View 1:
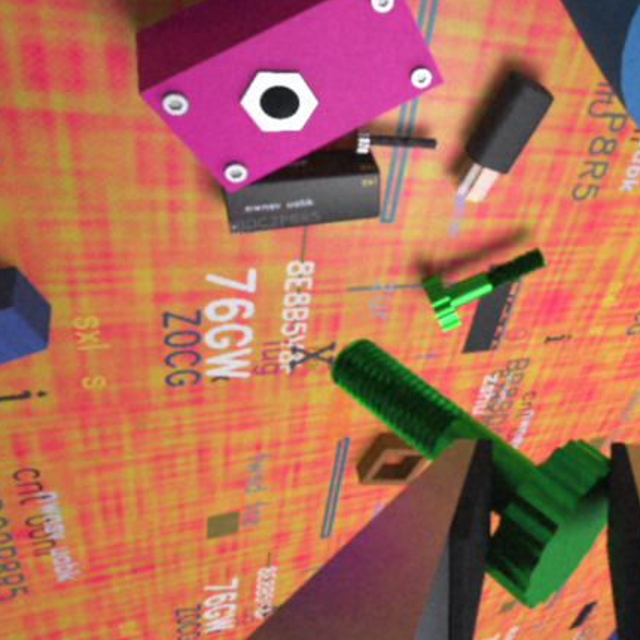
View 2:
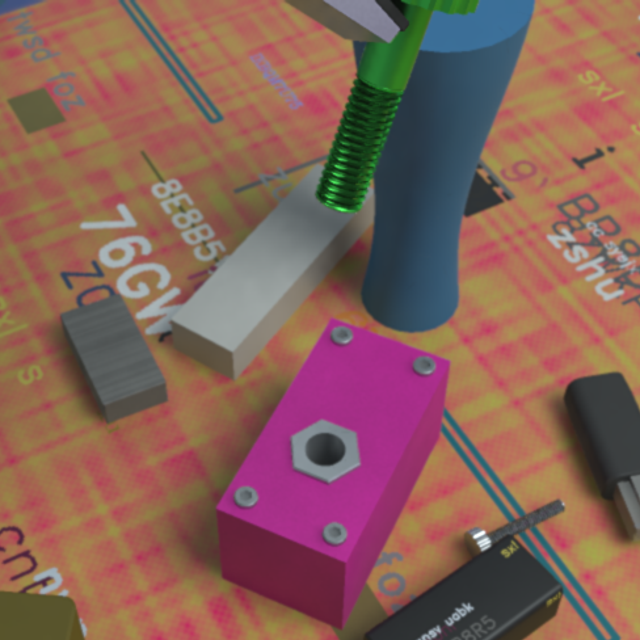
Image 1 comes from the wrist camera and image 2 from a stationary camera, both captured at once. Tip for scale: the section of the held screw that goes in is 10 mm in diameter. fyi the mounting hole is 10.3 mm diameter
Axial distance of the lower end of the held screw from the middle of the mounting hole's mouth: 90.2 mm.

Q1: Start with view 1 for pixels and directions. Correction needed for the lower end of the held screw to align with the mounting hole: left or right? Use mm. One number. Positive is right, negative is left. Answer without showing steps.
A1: +1.7
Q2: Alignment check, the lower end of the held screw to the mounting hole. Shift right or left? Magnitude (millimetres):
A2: right, 1.7 mm
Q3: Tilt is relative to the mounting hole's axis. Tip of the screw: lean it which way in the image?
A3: Right
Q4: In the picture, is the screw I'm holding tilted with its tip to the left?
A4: Yes
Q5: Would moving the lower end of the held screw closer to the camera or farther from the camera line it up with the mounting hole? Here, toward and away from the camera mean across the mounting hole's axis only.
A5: closer
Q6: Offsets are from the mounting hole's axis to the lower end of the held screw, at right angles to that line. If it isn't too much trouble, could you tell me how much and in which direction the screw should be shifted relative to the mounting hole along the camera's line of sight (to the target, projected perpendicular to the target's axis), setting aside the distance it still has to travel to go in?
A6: 2.7 mm toward the camera
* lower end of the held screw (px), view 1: [352, 361]
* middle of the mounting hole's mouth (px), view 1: [280, 102]
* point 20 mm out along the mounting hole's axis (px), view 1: [292, 142]
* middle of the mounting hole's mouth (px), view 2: [325, 449]
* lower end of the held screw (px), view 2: [337, 201]
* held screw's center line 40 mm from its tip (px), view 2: [405, 9]
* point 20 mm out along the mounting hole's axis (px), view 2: [326, 401]
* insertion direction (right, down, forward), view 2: [0.01, 0.62, 0.78]
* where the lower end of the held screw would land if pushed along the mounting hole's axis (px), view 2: [328, 459]
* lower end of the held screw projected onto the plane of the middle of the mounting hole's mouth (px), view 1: [276, 113]
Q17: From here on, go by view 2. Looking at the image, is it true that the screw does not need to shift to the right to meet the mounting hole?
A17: Yes
